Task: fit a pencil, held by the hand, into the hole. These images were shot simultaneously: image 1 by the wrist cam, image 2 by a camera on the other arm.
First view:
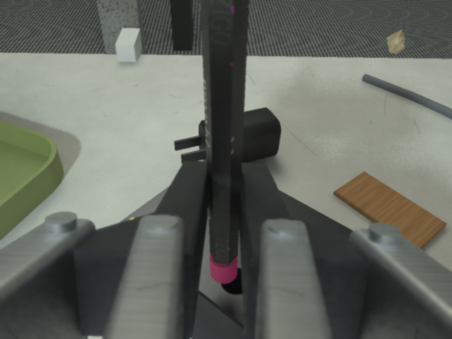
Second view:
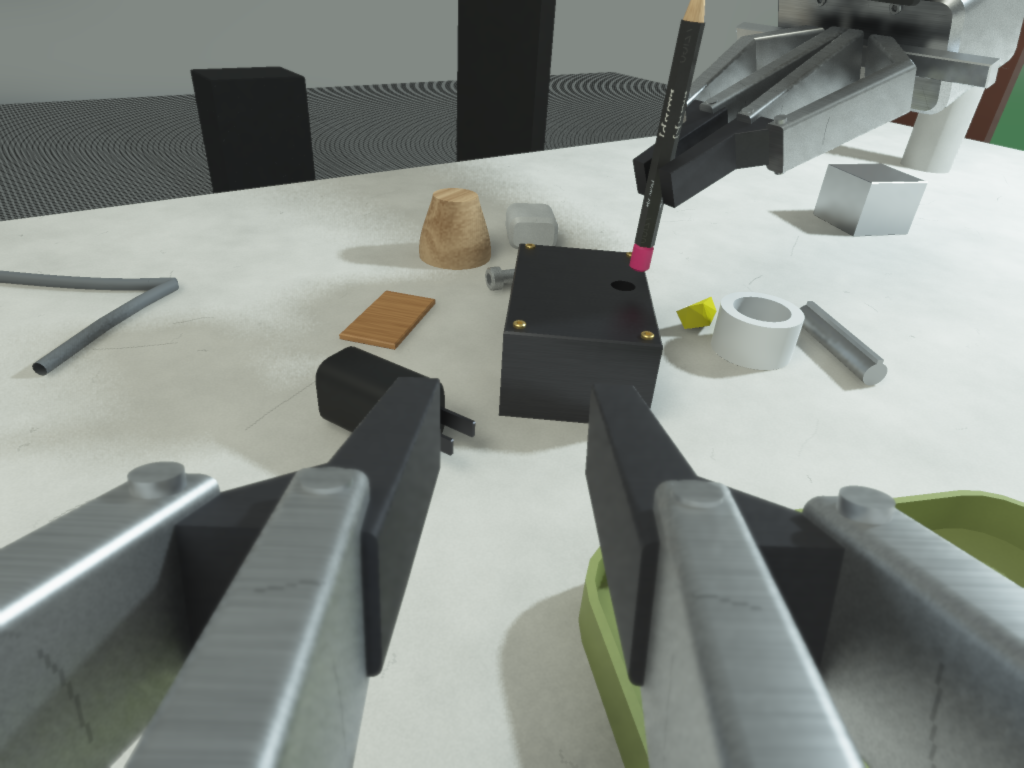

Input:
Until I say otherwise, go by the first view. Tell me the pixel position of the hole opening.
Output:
(236, 280)
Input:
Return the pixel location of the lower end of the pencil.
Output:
(223, 273)
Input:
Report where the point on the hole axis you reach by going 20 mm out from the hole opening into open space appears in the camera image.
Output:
(239, 243)
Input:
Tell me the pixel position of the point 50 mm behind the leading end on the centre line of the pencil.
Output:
(224, 153)
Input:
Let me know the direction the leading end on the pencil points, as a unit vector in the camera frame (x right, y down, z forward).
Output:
[-0.01, 0.73, 0.69]
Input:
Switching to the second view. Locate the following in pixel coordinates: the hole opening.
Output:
(623, 285)
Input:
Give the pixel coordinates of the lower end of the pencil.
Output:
(638, 268)
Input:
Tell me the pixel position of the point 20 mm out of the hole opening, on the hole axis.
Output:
(630, 240)
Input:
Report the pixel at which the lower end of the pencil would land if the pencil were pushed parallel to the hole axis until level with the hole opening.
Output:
(635, 288)
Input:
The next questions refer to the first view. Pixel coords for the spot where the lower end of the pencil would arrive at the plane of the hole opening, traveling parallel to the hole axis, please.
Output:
(223, 288)
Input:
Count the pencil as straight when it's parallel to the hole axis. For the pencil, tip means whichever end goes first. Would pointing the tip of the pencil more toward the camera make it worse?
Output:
No
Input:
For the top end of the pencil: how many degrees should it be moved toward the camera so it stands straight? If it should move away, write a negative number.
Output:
-2.3°
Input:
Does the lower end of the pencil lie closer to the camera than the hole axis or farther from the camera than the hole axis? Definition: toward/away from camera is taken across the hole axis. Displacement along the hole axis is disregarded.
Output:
Closer
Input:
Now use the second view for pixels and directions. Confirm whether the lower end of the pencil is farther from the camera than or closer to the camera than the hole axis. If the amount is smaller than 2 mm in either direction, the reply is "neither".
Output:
neither
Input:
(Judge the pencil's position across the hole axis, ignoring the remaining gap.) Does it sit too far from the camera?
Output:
No.
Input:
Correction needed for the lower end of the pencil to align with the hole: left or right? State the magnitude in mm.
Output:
Left, 5.3 mm
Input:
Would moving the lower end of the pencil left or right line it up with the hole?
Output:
Left
